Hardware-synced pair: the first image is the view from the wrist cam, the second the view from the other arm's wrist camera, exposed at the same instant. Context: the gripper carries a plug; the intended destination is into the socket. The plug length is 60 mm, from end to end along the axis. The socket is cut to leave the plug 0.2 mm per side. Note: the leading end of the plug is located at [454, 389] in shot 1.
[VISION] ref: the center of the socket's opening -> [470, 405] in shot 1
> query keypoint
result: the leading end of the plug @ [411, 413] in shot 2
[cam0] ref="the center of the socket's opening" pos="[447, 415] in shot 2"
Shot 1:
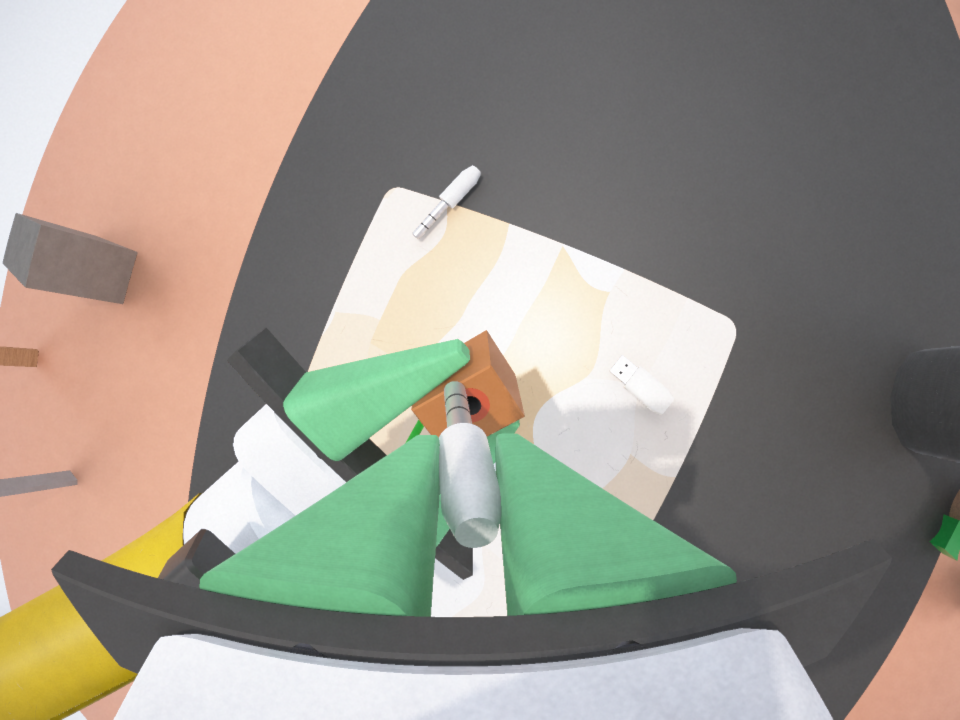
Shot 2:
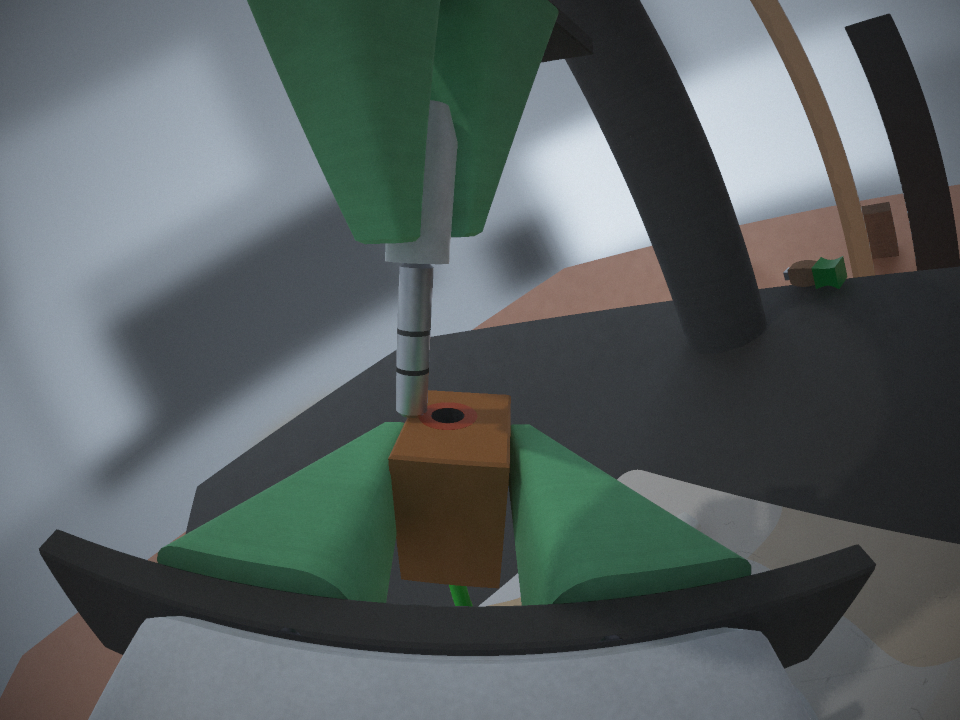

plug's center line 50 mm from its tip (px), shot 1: [471, 499]
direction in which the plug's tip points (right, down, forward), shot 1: [-0.12, -0.37, 0.92]
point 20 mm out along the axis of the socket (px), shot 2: [448, 318]
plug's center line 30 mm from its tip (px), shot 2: [416, 261]
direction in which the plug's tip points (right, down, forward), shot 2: [-0.07, 0.96, 0.27]
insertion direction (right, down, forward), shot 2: [-0.03, 0.94, 0.35]
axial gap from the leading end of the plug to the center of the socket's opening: 0 mm
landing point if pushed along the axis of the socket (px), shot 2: [411, 415]
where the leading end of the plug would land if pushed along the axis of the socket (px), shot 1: [454, 389]
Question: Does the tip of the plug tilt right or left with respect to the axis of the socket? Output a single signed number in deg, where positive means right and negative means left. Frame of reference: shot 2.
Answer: -3
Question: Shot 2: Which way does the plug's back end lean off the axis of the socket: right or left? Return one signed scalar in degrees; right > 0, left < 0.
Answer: 3
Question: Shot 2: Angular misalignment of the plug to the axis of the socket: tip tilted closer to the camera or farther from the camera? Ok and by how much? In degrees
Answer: closer, 5°
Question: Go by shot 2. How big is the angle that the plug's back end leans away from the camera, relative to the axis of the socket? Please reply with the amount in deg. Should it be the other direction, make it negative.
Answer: 5
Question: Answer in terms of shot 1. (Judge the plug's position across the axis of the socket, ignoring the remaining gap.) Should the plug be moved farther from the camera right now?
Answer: Yes
